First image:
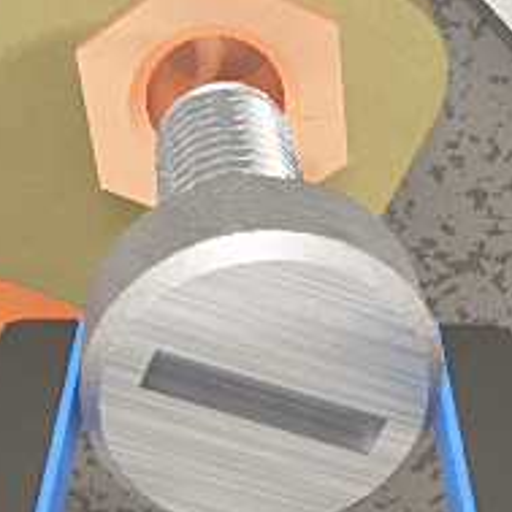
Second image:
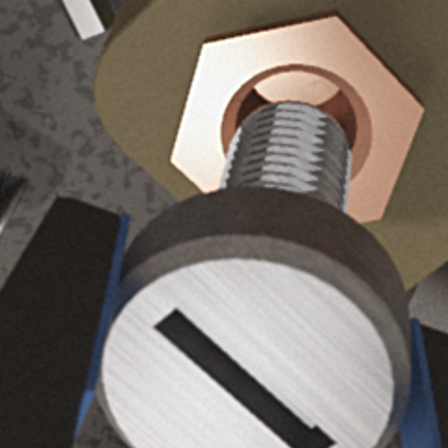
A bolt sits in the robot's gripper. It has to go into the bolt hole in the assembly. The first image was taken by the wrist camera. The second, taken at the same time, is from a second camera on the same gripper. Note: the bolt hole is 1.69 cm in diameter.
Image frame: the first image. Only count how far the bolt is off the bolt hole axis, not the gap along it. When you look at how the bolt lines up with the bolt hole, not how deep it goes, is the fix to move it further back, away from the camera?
No
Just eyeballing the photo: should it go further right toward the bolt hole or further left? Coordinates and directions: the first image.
It should go further left.
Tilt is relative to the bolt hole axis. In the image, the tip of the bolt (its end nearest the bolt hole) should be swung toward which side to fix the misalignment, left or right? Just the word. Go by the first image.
right
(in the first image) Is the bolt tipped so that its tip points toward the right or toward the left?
Its tip points toward the left.
